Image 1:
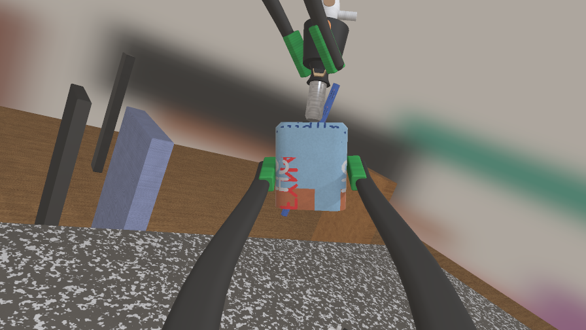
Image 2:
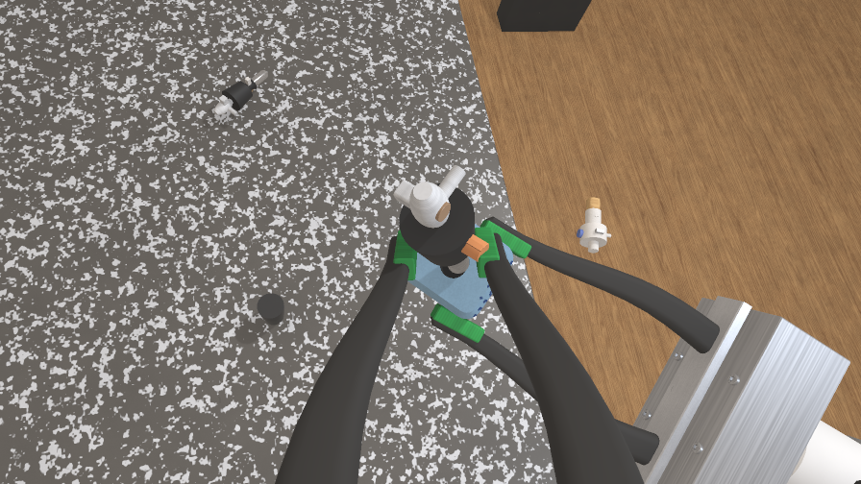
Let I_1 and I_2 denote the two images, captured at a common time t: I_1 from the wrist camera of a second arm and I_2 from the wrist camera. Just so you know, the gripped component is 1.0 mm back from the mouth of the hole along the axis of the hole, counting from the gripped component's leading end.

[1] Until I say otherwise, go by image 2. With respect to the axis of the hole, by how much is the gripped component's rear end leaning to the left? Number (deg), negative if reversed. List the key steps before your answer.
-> Tip at (459, 264)
50 mm back along its center line: (435, 216)
If it were straight, that would be at (459, 253)
The difference has a component of 24.0 px to the left
At about 3.41 px/mm, that's 24.0 / 3.41 = 7.0 mm
Its rear end leans asin(7.0 / 50) = 8° that way, so its tip points to the right
Final answer: 8

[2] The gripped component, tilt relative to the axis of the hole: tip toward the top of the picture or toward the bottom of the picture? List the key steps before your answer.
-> Tip at (459, 264)
50 mm back along its center line: (435, 216)
If it were straight, that would be at (459, 253)
The difference has a component of 37.9 px toward the top of the picture
At about 3.38 px/mm, that's 37.9 / 3.38 = 11.2 mm
Its rear end leans asin(11.2 / 50) = 13° that way, so its tip points toward the bottom of the picture
Final answer: down
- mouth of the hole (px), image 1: (310, 122)
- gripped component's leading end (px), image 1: (313, 120)
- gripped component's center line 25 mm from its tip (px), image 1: (320, 71)
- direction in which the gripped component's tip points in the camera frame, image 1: [-0.14, 0.98, -0.11]
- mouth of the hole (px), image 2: (453, 264)
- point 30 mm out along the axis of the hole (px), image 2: (452, 259)
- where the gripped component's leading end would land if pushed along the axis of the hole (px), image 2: (459, 264)
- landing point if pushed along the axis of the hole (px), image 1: (313, 122)

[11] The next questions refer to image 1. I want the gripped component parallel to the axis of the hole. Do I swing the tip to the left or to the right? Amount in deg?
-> 7° right
